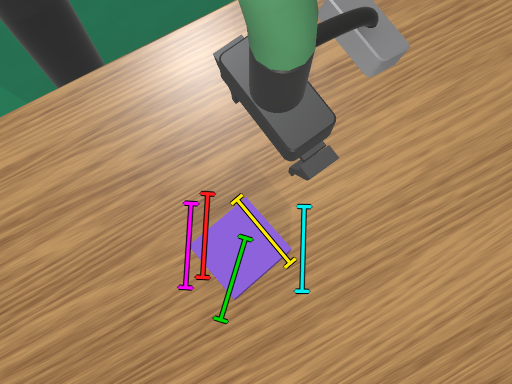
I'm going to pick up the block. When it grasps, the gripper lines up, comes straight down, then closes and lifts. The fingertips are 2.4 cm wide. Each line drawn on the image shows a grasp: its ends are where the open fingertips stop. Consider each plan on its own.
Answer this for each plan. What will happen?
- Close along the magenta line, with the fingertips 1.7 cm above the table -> It slips out as the fingers close.
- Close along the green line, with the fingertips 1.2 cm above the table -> A finger hits the block on the way in.
